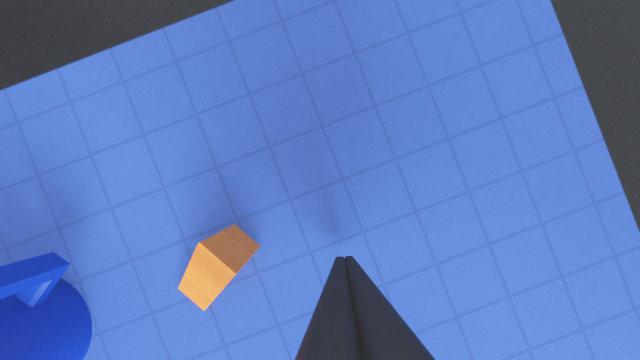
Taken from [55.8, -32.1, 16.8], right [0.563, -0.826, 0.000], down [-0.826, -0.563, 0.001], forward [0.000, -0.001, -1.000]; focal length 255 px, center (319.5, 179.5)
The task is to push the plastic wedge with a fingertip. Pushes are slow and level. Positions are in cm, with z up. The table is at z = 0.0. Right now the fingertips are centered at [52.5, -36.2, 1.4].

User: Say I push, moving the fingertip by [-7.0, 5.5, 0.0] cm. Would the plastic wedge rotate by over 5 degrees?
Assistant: Yes.
